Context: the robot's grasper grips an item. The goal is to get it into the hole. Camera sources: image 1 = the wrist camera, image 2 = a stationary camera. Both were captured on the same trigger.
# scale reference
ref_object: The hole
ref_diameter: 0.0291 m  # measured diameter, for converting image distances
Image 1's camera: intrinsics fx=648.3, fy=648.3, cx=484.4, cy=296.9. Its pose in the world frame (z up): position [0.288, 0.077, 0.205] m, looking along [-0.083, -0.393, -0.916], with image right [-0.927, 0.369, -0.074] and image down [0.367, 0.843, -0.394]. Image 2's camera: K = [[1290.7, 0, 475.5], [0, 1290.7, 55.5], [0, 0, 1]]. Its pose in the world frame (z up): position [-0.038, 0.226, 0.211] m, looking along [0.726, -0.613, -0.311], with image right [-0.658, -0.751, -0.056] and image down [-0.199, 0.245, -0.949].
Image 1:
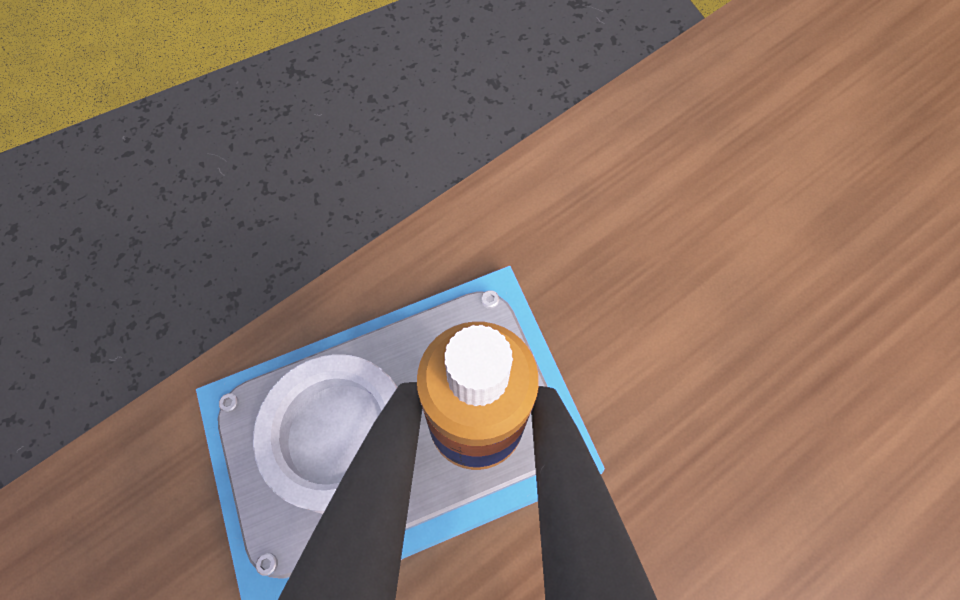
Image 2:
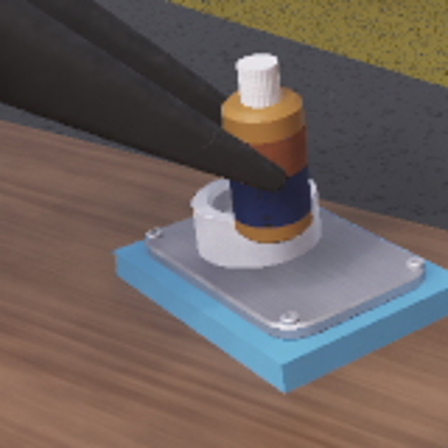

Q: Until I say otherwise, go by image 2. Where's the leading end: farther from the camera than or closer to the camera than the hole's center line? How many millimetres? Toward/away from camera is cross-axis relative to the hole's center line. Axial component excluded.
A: 40.3 mm closer
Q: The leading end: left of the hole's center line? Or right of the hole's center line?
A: Right
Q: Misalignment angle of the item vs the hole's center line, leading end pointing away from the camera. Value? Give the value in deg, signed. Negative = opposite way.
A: 5
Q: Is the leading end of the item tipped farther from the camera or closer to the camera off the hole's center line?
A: Farther
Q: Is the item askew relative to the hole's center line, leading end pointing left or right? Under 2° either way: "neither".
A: neither
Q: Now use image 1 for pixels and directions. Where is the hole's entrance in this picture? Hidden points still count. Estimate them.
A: (329, 428)
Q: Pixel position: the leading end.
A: (476, 423)
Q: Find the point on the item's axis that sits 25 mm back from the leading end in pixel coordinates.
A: (477, 399)
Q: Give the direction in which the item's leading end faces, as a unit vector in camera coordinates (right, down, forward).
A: [-0.02, 0.39, 0.92]
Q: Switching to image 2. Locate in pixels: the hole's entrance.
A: (254, 194)
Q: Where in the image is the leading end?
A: (274, 226)
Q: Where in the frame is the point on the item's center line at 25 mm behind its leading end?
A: (267, 156)
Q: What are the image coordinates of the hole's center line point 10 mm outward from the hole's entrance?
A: (251, 167)
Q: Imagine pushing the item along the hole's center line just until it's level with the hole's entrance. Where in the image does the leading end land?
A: (276, 242)
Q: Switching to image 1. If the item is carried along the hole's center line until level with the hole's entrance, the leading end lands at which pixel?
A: (478, 427)
